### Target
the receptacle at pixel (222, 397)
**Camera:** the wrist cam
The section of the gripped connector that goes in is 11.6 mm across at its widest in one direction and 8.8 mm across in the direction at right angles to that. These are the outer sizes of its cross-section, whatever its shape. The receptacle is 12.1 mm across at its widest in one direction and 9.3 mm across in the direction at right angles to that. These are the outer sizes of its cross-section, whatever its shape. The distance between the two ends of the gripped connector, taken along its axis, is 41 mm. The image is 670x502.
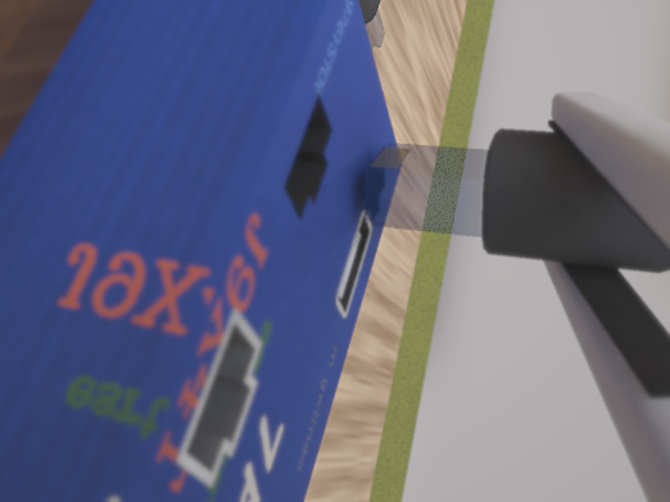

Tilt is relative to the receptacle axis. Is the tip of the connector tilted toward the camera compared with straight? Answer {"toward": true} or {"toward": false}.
{"toward": true}
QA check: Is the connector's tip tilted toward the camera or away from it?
The tip is tilted 2° toward the camera.
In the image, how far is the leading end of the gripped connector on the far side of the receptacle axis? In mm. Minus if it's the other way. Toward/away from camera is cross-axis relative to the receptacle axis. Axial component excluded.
32
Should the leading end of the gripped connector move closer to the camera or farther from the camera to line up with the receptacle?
closer
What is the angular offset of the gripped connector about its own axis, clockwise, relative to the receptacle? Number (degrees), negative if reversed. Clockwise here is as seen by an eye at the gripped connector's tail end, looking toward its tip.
38
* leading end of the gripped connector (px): (374, 179)
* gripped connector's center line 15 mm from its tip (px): (490, 189)
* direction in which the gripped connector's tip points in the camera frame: [-0.94, -0.06, 0.33]
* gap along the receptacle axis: 2 mm
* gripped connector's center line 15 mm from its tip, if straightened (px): (489, 196)
